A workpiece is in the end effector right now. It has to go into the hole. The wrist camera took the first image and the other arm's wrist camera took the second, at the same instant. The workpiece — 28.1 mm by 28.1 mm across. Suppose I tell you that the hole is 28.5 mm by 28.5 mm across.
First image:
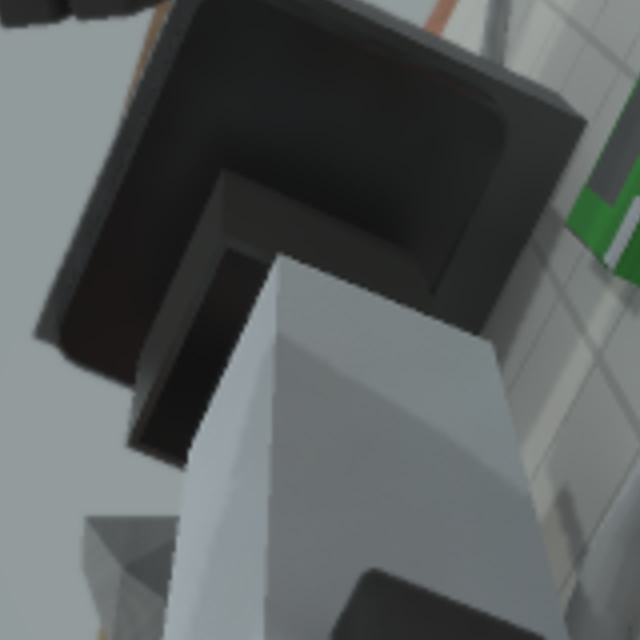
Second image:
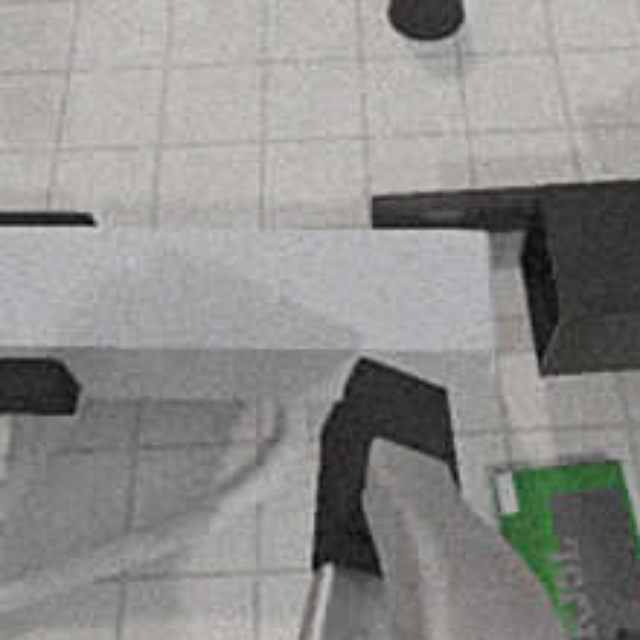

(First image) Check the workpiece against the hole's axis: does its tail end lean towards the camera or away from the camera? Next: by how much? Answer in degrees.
4 degrees away
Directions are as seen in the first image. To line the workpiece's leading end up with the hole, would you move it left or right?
left
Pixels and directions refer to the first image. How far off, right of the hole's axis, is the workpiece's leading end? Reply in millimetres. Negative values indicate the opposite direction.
7
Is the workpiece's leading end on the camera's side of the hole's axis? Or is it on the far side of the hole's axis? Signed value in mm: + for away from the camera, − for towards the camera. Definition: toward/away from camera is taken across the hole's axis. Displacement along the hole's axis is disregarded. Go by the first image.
-2
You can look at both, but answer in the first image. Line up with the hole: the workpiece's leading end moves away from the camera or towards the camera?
away
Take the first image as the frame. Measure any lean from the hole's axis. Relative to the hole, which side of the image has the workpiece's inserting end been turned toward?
Right
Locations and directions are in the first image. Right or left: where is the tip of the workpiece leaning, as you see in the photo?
right
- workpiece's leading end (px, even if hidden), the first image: (338, 394)
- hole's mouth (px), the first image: (283, 389)
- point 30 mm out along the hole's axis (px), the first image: (289, 471)
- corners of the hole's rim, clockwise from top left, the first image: (227, 246), (430, 336), (335, 524), (138, 441)
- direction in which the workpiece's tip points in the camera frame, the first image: [0.00, -0.42, 0.91]
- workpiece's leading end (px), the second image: (486, 318)
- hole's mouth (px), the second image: (538, 283)
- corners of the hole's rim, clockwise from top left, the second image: (538, 193), (561, 314), (539, 369), (519, 258)
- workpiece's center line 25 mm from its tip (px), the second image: (372, 317)
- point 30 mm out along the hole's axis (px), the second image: (401, 292)
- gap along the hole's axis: 12 mm
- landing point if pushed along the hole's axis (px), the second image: (539, 315)
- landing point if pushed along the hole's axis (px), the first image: (333, 366)
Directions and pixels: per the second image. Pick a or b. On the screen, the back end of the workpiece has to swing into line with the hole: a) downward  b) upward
a
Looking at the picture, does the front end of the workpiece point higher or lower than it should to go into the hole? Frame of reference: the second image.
lower
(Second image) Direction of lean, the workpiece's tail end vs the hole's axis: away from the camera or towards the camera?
away
